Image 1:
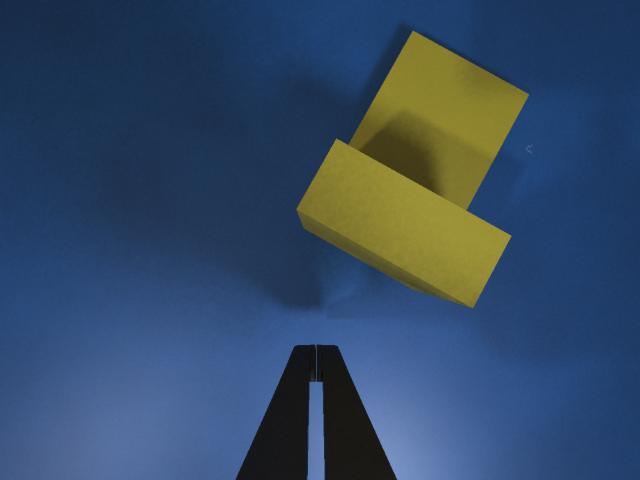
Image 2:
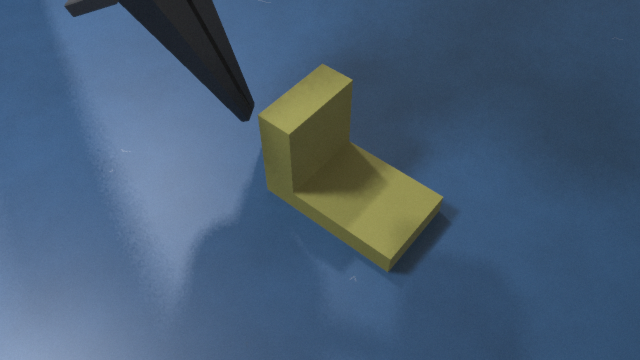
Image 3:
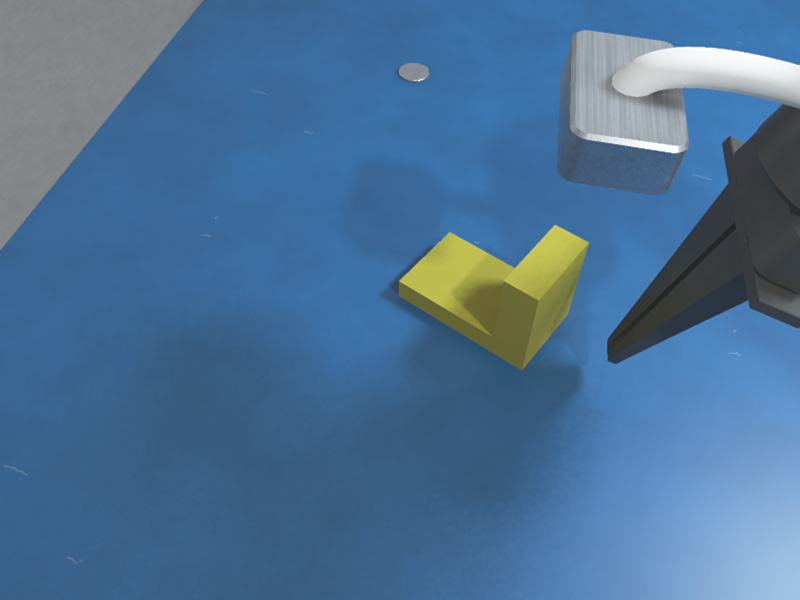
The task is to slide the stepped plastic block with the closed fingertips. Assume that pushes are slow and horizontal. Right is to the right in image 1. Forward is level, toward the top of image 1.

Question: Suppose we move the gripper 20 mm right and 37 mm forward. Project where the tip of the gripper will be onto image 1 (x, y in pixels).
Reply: (374, 241)

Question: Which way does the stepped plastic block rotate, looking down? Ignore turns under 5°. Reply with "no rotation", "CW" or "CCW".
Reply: no rotation

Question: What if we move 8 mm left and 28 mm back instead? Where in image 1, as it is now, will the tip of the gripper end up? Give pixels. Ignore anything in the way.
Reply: (293, 432)

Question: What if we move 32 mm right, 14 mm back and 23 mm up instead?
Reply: (431, 416)

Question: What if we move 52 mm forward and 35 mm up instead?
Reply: (316, 174)
